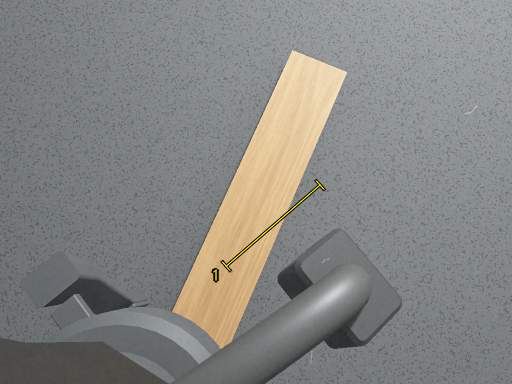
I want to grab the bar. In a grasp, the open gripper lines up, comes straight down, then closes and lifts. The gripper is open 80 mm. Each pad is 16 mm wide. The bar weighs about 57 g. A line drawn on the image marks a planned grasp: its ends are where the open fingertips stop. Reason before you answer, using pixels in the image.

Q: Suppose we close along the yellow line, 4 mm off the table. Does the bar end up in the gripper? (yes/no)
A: Open fingertips: [226, 266] and [320, 185]
Way in: a finger hits the bar at [231, 277].
Answer: no
